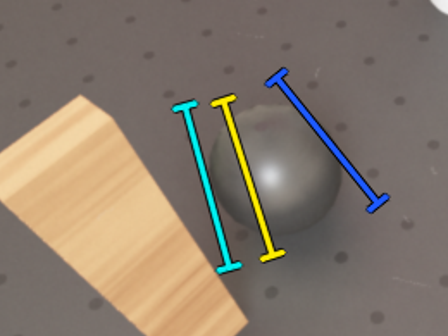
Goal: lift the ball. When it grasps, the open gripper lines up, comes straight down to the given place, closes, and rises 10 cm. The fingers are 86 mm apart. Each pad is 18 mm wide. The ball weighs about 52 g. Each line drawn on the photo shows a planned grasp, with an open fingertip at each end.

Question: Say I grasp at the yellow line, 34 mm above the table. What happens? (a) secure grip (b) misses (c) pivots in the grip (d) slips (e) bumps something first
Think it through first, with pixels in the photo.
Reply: Open fingertips: (223, 100) and (272, 255)
Way in: clear.
The fingers overlap it by 21 mm from their tips.
Width at the pads: 52 mm
Once gripped, the pads press on it about 15° from head-on.
Weight: about 52 g
Center of mass: (277, 170), 12 mm horizontally from the middle of where it's gripped
The pads can hold that.
Answer: a
